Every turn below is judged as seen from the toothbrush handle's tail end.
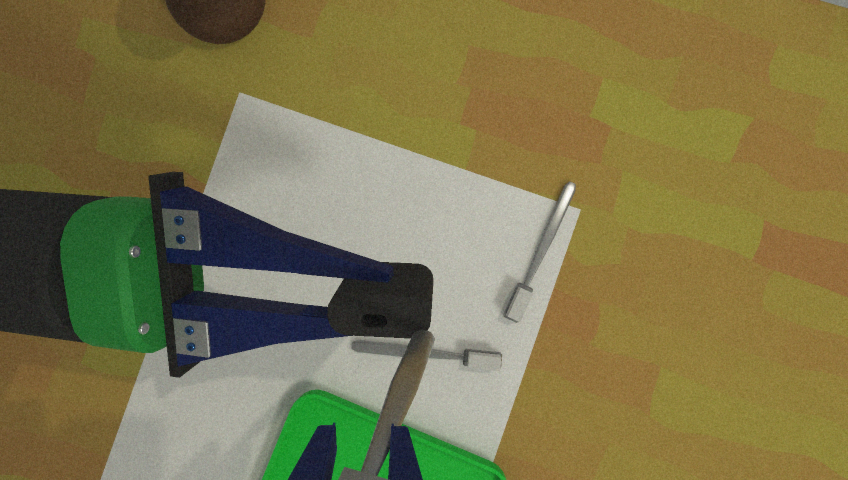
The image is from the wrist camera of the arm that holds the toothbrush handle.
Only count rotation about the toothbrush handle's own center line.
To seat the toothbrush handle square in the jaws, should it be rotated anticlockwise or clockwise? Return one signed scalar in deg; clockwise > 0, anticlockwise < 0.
-8

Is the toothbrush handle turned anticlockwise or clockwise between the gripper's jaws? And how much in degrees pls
clockwise, 8°
